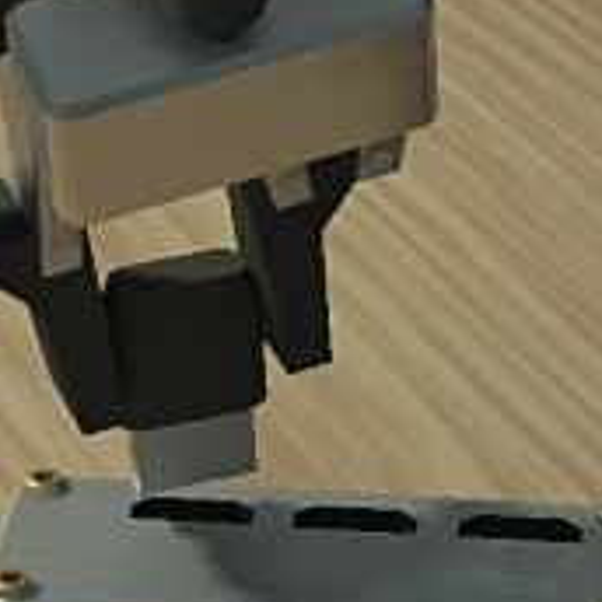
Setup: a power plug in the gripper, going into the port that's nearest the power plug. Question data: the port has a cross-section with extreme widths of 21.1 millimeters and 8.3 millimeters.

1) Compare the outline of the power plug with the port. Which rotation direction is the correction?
Clockwise
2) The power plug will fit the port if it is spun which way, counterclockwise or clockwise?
clockwise
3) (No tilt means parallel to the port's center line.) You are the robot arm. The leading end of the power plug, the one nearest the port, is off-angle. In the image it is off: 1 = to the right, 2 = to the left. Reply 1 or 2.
1
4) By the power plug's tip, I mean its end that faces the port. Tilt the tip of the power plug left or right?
Left
